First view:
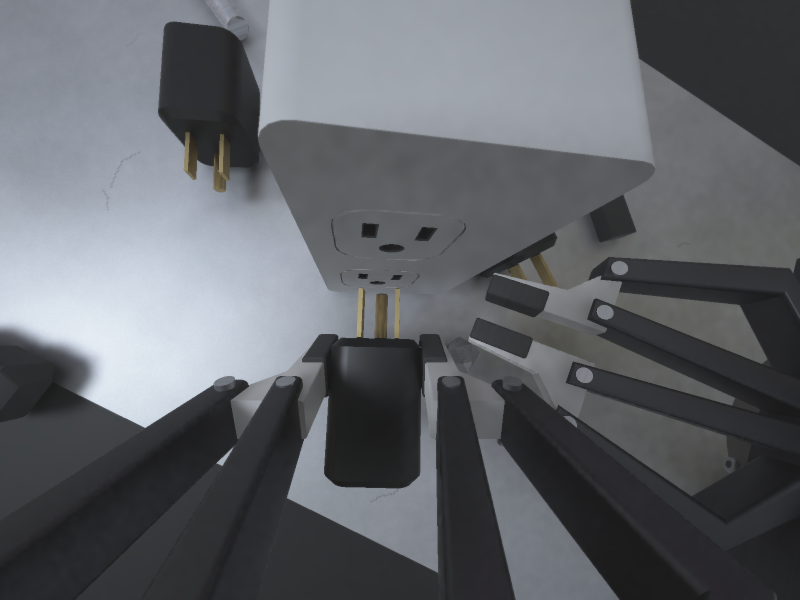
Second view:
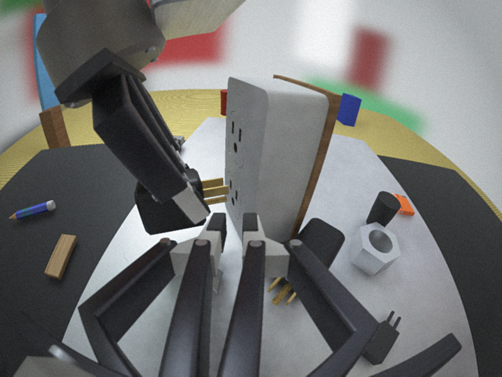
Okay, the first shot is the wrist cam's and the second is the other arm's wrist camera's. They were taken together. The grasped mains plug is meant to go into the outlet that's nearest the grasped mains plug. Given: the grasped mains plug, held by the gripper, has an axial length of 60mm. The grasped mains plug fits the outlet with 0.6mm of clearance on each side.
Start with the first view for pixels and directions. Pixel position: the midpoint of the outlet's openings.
(378, 279)
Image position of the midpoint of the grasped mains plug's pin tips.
(381, 291)
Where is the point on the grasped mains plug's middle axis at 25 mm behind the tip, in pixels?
(378, 360)
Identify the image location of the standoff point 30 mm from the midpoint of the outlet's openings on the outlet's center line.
(377, 357)
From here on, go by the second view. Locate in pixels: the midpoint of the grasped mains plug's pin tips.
(226, 191)
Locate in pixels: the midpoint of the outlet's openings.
(233, 195)
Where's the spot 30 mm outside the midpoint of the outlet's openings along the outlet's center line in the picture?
(192, 203)
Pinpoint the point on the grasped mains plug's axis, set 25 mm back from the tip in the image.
(191, 197)
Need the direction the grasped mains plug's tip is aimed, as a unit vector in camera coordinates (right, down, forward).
[0.93, -0.16, 0.33]
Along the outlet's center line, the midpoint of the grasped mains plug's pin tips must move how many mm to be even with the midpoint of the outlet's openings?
5.7 mm
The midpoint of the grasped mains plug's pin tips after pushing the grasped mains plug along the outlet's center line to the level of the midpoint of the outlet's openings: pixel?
(233, 190)
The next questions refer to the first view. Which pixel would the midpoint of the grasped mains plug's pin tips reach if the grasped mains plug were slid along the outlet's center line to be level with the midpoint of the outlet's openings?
(381, 276)
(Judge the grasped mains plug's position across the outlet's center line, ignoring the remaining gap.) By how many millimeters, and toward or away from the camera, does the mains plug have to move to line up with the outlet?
5.2 mm away from the camera.
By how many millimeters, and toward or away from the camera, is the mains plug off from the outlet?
5.2 mm toward the camera.
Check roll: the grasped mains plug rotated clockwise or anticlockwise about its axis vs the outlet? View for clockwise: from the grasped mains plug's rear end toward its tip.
Anticlockwise
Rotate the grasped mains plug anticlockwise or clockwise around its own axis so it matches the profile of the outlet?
Clockwise
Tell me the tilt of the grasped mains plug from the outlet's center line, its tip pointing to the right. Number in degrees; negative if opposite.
1
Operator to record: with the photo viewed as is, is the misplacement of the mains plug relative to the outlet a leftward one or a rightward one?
Rightward
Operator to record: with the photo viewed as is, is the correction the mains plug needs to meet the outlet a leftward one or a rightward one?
Leftward
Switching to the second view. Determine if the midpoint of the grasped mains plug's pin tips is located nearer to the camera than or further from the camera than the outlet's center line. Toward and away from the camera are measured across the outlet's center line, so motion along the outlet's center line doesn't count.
Nearer
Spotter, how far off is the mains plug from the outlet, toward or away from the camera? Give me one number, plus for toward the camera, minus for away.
+3.8 mm
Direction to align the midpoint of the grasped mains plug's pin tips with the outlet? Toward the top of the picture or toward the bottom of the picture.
Down
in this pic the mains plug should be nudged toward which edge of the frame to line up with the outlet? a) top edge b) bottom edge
b
